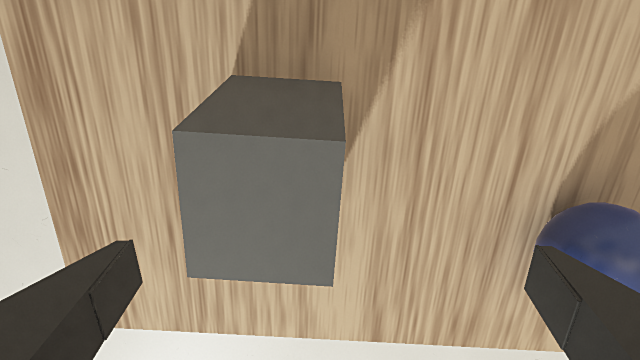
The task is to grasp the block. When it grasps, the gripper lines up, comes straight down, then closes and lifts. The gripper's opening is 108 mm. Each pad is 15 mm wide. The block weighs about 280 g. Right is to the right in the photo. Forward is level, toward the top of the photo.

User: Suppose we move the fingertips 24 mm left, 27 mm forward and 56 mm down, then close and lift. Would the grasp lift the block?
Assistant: Yes.

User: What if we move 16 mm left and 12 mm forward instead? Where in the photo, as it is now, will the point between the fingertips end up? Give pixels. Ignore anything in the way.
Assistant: [270, 227]

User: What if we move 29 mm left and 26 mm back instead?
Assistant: [235, 330]
